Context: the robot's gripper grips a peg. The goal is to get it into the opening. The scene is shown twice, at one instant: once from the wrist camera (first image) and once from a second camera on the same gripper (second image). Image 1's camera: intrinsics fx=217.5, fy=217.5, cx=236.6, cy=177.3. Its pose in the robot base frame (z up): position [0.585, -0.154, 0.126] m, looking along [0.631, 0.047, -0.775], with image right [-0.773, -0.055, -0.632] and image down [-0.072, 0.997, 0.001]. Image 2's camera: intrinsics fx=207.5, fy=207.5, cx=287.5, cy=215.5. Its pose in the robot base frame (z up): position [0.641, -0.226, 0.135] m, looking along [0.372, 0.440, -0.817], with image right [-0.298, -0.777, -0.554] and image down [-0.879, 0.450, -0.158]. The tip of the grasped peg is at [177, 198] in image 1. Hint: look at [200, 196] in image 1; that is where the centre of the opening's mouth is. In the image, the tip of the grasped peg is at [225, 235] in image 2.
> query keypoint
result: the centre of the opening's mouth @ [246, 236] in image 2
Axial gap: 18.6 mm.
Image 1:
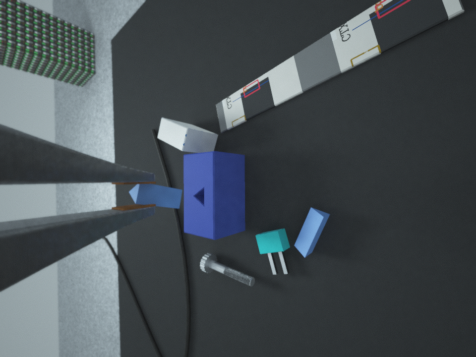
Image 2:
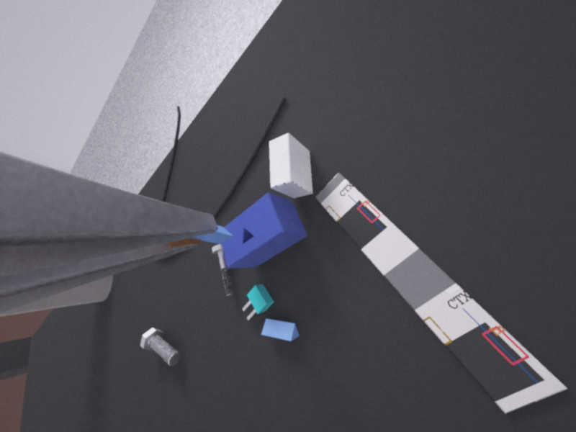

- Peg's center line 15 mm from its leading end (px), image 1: [153, 195]
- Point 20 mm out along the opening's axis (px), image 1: [174, 198]
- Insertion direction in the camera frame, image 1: [0.63, 0.00, 0.77]
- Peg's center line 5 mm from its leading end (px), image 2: [220, 234]
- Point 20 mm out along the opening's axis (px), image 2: [223, 233]
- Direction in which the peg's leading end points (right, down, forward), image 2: [0.39, 0.26, 0.88]
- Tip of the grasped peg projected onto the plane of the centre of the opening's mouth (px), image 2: [247, 237]
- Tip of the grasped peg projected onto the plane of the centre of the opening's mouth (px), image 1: [201, 196]
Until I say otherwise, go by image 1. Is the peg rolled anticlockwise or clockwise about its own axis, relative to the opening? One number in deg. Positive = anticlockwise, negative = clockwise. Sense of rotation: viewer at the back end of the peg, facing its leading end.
0
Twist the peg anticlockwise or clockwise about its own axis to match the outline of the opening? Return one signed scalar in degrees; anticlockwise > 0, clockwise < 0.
0
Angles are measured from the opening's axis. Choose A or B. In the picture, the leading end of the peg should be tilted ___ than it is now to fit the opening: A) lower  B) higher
B
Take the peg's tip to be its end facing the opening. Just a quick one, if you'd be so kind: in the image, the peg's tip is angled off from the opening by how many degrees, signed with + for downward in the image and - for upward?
+11°
